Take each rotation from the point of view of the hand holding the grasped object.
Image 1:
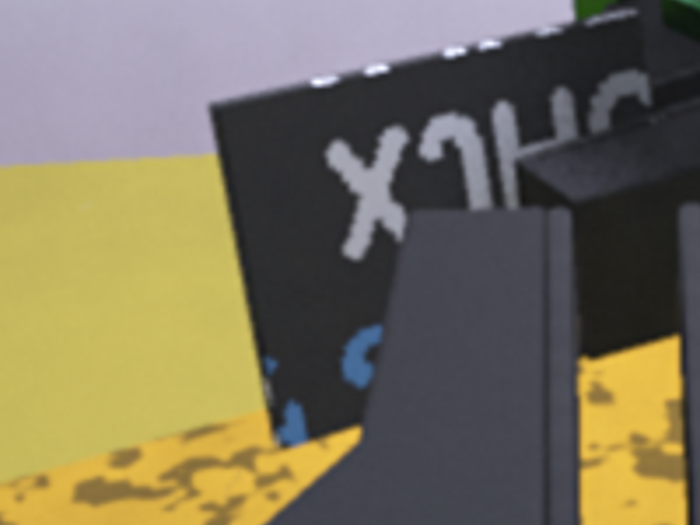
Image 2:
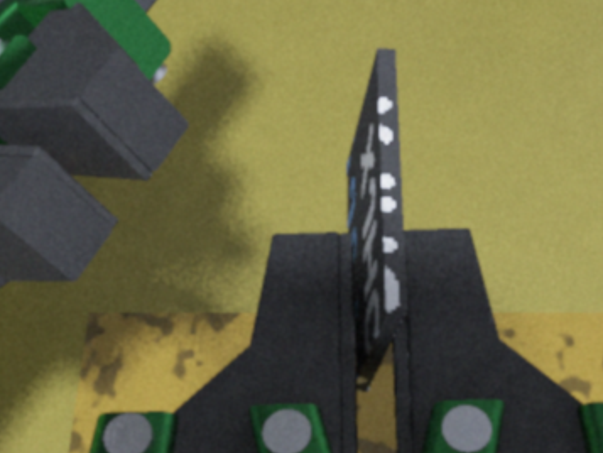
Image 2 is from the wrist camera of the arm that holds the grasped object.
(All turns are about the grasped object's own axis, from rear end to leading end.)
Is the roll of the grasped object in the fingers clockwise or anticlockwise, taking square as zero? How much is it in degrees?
Clockwise, 10°

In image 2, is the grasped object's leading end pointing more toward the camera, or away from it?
Away
